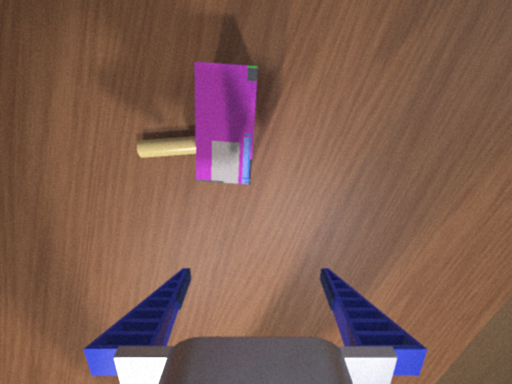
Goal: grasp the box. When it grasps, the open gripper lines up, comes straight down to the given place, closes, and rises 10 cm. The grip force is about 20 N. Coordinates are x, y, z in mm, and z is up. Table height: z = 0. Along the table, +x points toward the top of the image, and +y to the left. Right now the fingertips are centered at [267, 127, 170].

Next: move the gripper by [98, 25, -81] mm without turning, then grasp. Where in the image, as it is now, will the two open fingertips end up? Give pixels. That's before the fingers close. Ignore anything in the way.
[175, 128] and [280, 128]

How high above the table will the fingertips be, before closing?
90 mm

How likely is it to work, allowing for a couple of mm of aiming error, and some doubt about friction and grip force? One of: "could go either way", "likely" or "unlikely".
could go either way

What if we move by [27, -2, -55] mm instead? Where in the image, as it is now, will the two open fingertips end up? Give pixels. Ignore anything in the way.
[204, 210] and [310, 210]

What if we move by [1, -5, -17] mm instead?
[201, 259] and [321, 259]

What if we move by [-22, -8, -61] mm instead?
[215, 252] and [311, 252]

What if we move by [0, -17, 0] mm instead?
[213, 273] and [342, 273]

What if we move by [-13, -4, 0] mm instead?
[197, 287] and [323, 287]

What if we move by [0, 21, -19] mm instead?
[171, 258] and [289, 258]

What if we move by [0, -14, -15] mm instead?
[212, 261] and [332, 261]
